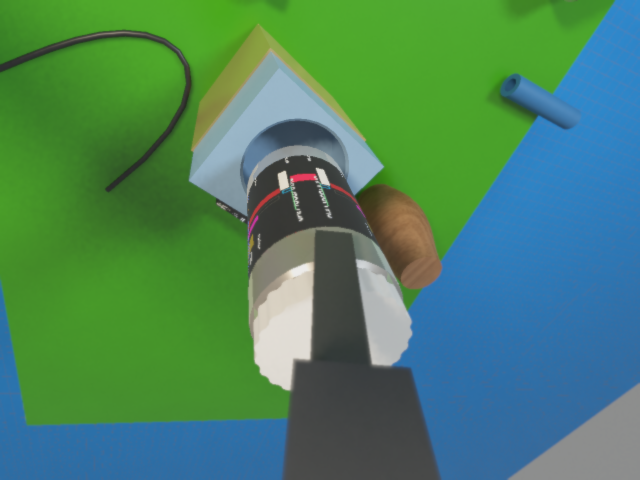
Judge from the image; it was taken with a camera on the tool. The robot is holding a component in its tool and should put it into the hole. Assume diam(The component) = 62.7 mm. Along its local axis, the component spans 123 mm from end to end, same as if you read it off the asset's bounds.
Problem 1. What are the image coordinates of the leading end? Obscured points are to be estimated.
(296,191)
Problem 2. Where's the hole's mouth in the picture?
(296,173)
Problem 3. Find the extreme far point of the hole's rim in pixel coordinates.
(308,214)
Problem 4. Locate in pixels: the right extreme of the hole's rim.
(345,157)
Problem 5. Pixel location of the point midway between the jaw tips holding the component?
(323,305)
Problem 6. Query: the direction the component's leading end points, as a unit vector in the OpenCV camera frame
[-0.17, -0.58, 0.80]
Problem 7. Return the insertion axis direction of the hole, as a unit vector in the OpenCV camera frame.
[-0.20, -0.60, 0.77]
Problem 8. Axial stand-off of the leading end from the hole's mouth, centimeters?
2.38 cm
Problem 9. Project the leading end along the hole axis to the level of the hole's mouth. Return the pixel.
(291,174)
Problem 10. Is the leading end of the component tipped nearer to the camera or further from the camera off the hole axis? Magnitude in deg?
Further, 2°
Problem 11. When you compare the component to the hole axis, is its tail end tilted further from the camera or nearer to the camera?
Nearer
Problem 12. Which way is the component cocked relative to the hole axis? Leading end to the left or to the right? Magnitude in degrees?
Right, 2°
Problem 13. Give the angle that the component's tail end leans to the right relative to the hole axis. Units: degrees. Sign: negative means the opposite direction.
-2
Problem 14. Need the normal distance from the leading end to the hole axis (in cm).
0.33 cm
